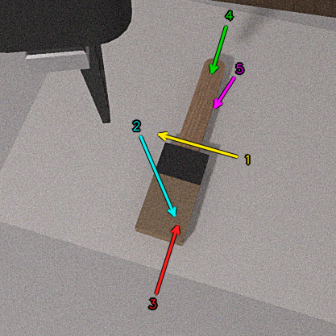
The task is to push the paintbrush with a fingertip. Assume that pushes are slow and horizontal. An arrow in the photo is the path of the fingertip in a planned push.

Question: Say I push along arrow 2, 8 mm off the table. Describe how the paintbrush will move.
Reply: It slides, and turns counterclockwise by about 15° (seen from above).

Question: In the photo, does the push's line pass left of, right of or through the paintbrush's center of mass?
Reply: Left of it

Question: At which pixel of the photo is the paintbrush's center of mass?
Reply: [185, 154]

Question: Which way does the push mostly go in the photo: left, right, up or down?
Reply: down

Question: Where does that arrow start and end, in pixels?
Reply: From [140, 136] to [174, 215]
